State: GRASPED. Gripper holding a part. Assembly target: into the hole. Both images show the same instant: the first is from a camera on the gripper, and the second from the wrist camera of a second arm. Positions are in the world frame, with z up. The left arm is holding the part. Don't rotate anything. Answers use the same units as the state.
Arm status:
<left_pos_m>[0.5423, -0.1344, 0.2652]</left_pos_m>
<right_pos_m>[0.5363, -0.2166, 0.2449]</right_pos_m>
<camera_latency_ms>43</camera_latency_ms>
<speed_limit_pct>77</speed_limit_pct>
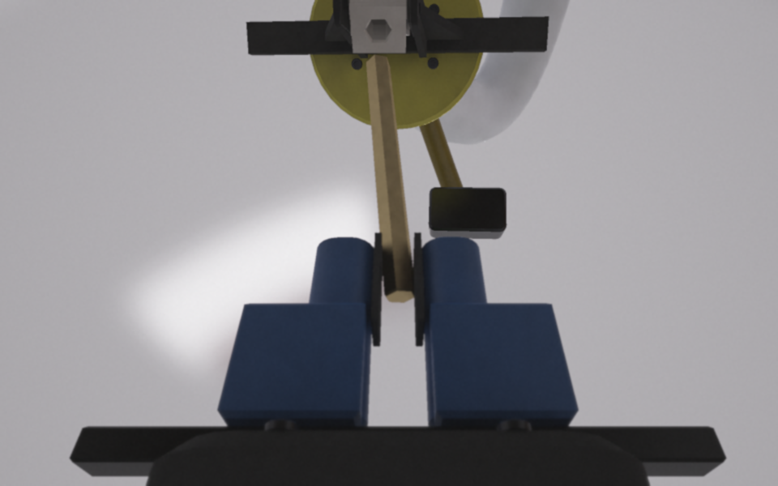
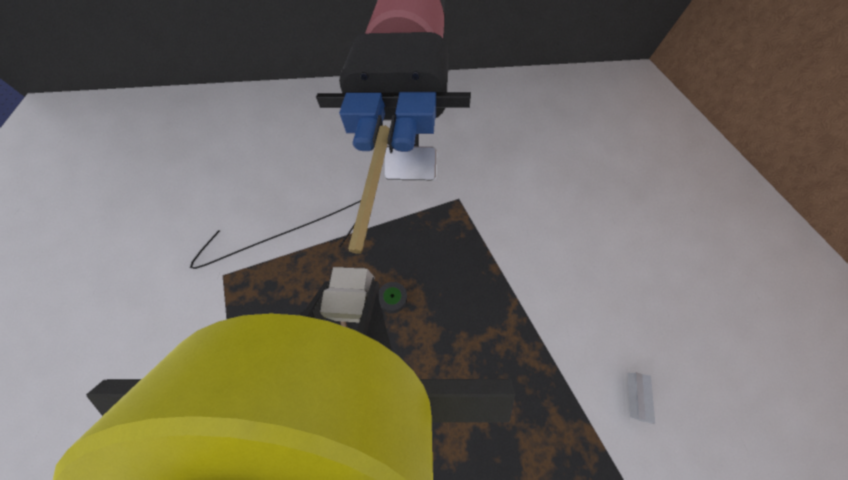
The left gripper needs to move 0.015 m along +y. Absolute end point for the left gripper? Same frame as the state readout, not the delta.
[0.5423, -0.1194, 0.2652]
